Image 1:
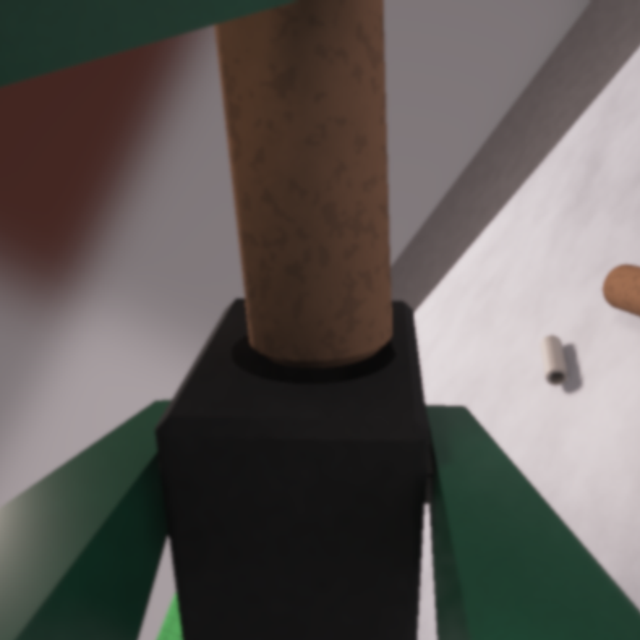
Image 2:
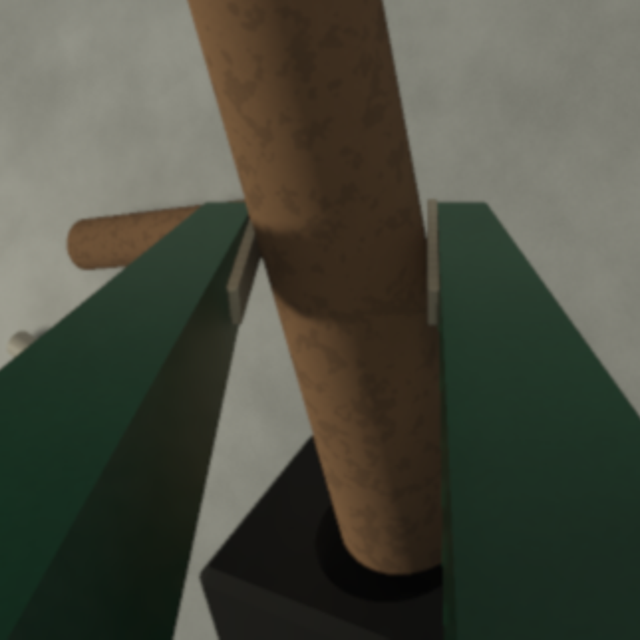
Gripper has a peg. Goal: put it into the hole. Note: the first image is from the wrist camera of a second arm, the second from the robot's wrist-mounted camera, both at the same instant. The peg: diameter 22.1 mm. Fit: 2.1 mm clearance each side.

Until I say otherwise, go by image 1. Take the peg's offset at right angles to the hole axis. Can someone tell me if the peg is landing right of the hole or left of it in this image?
It's landing right of it.
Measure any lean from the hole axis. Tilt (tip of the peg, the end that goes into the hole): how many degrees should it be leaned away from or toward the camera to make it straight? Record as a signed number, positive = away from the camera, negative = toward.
2°
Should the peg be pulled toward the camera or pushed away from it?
pushed
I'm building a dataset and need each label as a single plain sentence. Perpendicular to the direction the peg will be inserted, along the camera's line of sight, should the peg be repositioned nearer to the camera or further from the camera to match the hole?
It should be repositioned further from the camera.
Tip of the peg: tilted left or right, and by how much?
Right by 3°
